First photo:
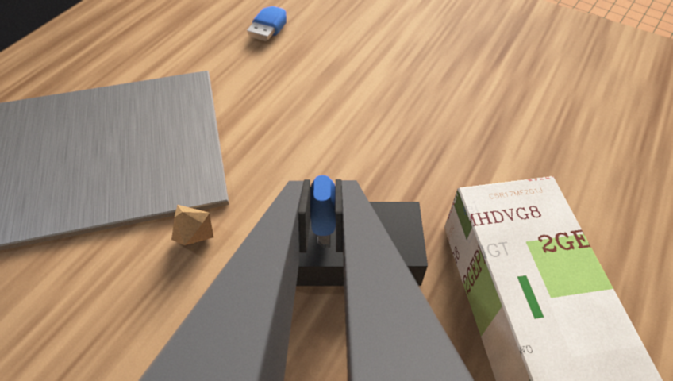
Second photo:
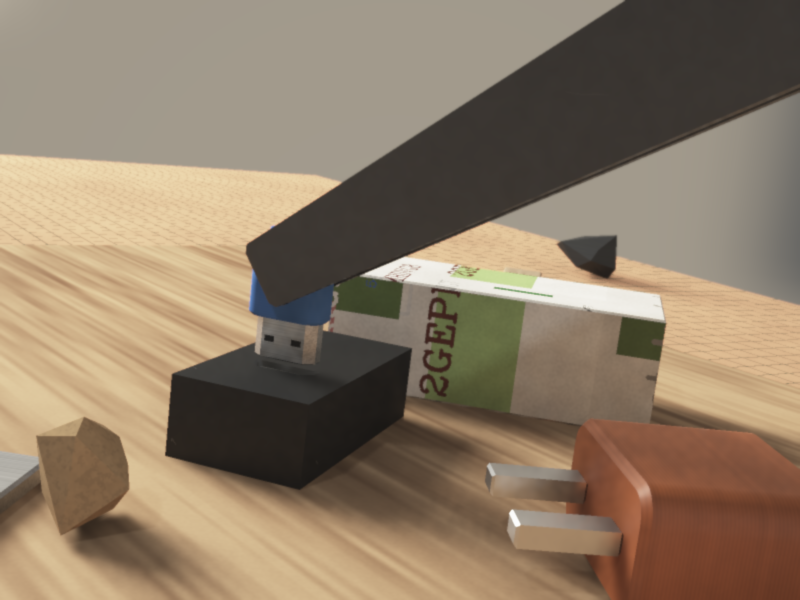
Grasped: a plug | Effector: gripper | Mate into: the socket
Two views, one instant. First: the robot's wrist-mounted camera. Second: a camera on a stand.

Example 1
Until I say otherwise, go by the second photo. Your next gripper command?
It's lined up and straight, so guide it straight in.
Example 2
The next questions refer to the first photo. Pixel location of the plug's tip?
x=324, y=229
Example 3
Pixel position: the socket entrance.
x=324, y=231
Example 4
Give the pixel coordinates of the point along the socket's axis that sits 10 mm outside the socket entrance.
x=323, y=218
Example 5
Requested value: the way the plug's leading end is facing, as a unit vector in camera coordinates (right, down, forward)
[0.00, 0.60, 0.80]
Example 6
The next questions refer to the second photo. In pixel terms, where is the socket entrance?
x=283, y=367
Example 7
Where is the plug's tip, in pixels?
x=285, y=358
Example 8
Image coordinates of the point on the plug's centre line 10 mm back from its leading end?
x=289, y=312
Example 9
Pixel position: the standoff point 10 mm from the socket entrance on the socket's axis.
x=287, y=322
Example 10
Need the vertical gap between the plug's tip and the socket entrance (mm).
2.1
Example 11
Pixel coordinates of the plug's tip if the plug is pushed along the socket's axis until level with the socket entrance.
x=284, y=368
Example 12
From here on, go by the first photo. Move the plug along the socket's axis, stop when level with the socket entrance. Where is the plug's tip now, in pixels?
x=324, y=232
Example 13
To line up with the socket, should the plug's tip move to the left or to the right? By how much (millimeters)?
0.0 mm
